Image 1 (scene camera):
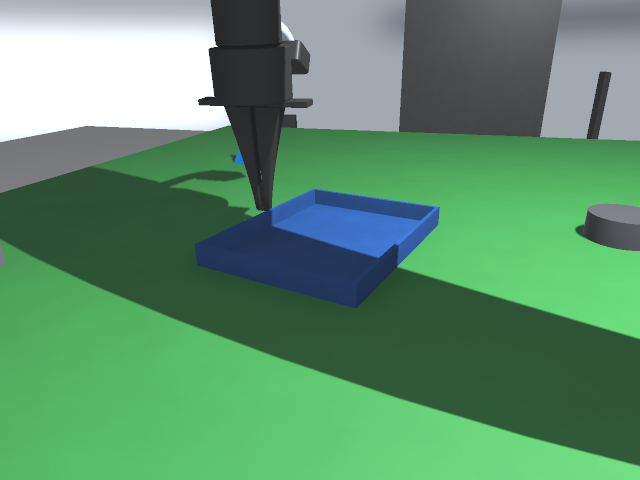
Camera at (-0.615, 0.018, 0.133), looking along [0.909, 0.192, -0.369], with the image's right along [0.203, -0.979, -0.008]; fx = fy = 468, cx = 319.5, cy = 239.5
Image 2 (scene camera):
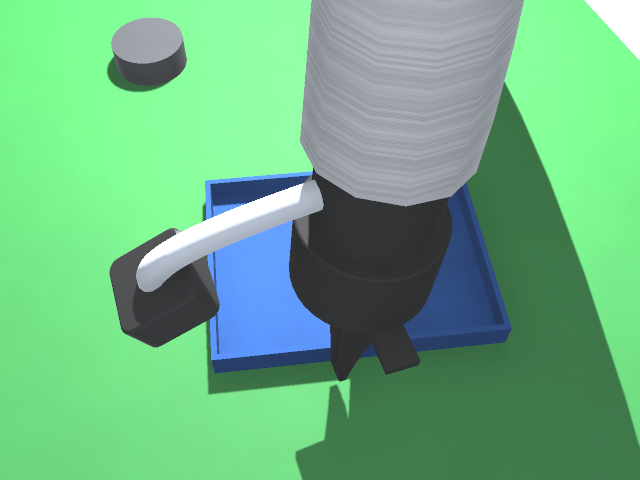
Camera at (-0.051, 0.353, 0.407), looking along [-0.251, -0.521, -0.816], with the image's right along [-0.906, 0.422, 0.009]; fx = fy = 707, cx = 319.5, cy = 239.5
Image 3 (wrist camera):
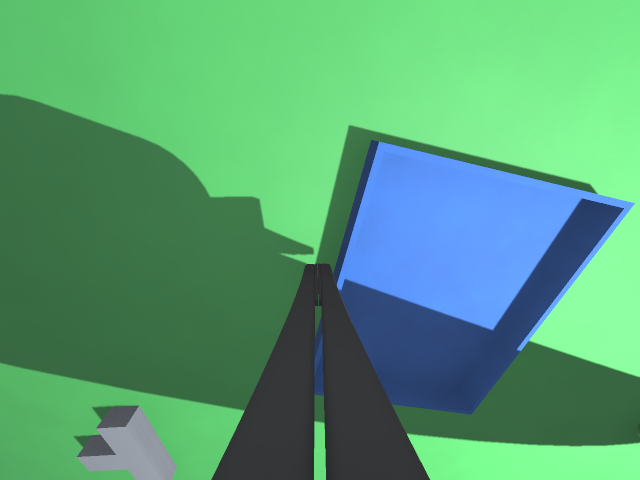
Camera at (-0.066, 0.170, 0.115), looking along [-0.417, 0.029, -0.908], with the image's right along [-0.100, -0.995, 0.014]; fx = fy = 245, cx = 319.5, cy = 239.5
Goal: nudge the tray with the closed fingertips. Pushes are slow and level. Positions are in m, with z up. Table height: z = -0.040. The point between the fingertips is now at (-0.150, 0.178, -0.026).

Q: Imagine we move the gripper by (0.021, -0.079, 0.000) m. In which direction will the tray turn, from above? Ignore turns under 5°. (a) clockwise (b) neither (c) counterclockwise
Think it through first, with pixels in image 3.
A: The push goes from (317, 266) to (439, 224).
In image 3, it goes mostly right.
The center of mass is at (429, 302). Projected to the push's height, it's at (434, 310).
The push's line passes above the center of mass.
Pushing right, above the center of mass, turns it clockwise.
Answer: a

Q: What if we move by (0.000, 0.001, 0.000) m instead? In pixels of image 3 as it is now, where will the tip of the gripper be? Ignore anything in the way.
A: (316, 265)

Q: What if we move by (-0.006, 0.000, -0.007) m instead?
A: (318, 268)

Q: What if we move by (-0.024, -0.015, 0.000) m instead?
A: (341, 294)

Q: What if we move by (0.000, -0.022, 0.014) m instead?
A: (353, 274)

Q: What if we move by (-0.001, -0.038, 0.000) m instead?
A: (375, 261)

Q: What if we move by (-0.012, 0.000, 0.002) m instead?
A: (319, 283)
